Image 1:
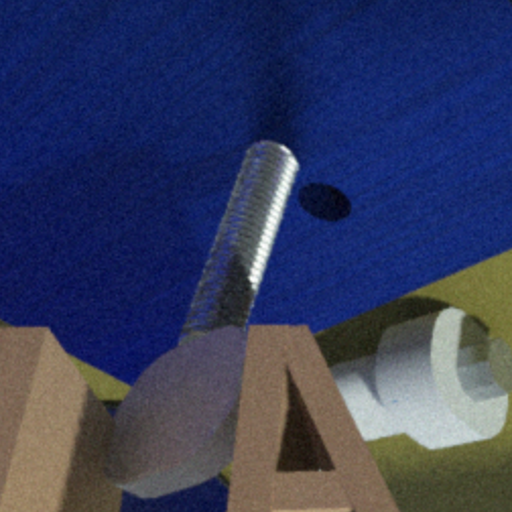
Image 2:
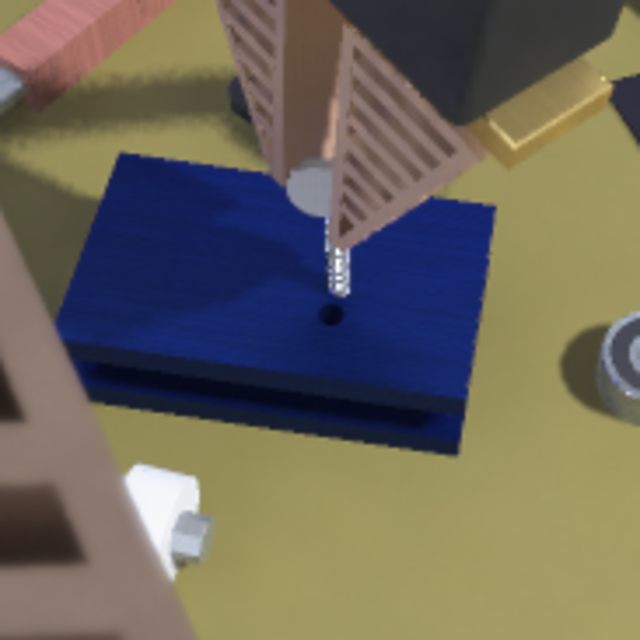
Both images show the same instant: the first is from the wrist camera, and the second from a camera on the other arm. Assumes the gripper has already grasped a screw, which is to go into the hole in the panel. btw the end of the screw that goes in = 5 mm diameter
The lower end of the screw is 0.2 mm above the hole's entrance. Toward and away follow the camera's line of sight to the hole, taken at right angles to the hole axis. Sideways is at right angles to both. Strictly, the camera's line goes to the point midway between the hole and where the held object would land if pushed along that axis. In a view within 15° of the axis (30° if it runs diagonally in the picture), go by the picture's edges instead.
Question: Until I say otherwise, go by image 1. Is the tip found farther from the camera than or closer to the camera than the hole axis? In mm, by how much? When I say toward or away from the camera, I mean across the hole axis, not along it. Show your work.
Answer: Image 1: tip at [273, 158], hole at [324, 202]
Image 2: tip at [339, 287], hole at [330, 314]
Let g be the gap along the axis, d the offset away from image 1's camera, and s the offset to the right in image 1
s ≈ -6.0 mm
In image 1 it looks -2.6 mm out along the axis: 0.76 g + 0.65 d + 0.03 s = -2.6
In image 2 it looks 1.9 mm across the axis (right is positive): -0.95 d + 0.32 s = 1.9
Solving: g = 0.3 mm, d = -4.0 mm
=> closer, 4.0 mm

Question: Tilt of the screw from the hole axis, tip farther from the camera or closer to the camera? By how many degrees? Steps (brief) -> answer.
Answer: If it were straight, the screw would be seen about 48° from end-on
It's seen about 47° from end-on
Its back end leans 48 - 47 = 1° closer to the camera, so its tip points farther from the camera
=> farther, 1 degree

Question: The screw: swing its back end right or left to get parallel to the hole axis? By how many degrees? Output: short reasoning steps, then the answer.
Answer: Tip at [273, 158]
30 mm back along its center line: [185, 411]
If it were straight, that would be at [197, 415]
The difference has a component of 12.0 px left
At about 12.77 px/mm, that's 12.0 / 12.77 = 0.9 mm
Its back end leans asin(0.9 / 30) = 2° that way, so its tip points right
=> right, 2 degrees
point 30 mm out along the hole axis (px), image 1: [262, 449]
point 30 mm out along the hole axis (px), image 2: [328, 221]
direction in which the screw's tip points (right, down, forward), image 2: [-0.05, 0.58, 0.81]
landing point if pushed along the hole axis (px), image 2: [339, 288]
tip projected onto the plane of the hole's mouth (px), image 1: [273, 156]

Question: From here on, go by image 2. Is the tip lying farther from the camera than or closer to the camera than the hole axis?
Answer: farther

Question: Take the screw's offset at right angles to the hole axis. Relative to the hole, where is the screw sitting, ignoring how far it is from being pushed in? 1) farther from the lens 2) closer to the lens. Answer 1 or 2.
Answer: 1
